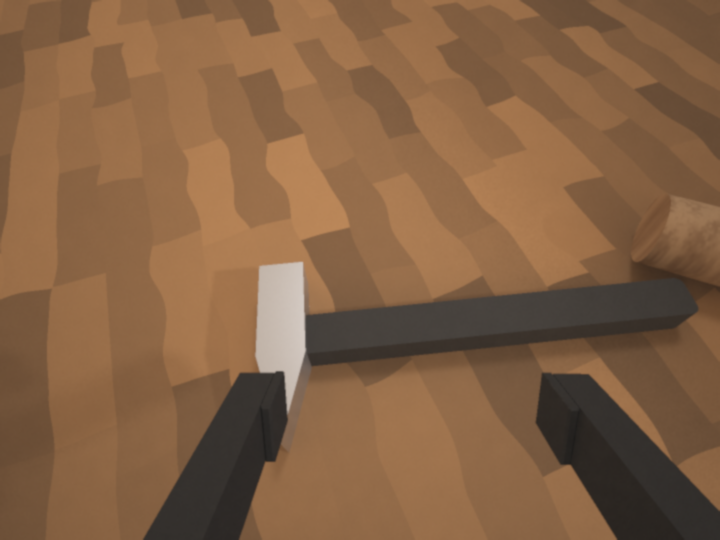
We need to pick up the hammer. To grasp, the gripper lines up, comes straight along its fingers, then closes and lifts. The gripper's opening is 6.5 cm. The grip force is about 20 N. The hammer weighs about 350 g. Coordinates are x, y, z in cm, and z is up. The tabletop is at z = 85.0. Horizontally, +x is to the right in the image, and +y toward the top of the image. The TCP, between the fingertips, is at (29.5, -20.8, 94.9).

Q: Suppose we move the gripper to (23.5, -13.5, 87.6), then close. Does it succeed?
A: Yes.

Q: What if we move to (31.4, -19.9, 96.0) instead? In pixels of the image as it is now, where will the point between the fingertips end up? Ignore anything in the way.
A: (488, 345)

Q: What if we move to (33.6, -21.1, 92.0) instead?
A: (538, 432)

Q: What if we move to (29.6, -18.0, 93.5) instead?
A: (406, 324)

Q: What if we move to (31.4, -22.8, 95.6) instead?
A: (510, 475)

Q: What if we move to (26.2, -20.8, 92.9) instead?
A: (296, 417)

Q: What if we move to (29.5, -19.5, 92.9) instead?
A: (403, 371)

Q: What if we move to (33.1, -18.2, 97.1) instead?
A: (557, 265)

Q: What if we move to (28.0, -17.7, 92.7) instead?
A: (358, 325)
